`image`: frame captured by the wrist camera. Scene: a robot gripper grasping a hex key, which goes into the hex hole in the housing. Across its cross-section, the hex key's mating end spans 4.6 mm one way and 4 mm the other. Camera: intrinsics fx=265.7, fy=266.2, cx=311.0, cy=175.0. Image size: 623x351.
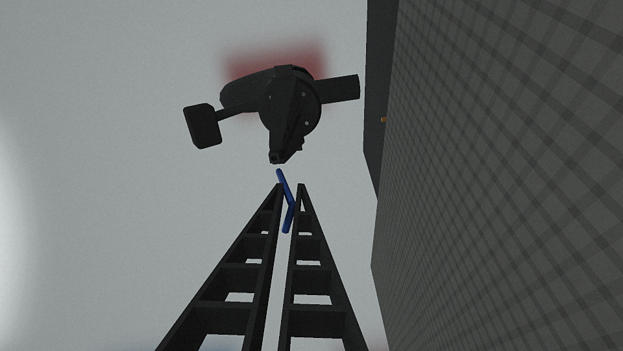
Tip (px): (278, 170)
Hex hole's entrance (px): (274, 158)
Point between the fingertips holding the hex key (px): (290, 189)
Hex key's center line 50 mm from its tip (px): (292, 205)
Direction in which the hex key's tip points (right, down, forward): [-0.27, -0.41, 0.87]
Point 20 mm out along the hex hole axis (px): (270, 170)
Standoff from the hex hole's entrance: 10.1 mm
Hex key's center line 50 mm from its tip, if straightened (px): (268, 212)
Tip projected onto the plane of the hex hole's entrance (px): (280, 164)

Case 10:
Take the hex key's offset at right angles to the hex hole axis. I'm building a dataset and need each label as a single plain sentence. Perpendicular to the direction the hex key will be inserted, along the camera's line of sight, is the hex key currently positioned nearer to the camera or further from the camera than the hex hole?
It is positioned further from the camera.

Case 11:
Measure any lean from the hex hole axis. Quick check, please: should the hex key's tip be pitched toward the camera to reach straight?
Yes

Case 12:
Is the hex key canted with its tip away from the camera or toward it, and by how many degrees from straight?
Tip away from the camera, 8°

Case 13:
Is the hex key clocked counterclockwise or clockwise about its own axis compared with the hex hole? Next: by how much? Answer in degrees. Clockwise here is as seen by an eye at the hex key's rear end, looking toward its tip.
Hard to tell from this view: somewhere between 35° clockwise and 8° counterclockwise. I'd look again from closer, or from another side.

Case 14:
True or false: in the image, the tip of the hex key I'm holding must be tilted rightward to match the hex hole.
True

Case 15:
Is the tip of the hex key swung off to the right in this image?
No.

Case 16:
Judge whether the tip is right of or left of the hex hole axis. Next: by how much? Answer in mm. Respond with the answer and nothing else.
Right, 5.5 mm

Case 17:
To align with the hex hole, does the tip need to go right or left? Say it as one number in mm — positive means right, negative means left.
-5.5
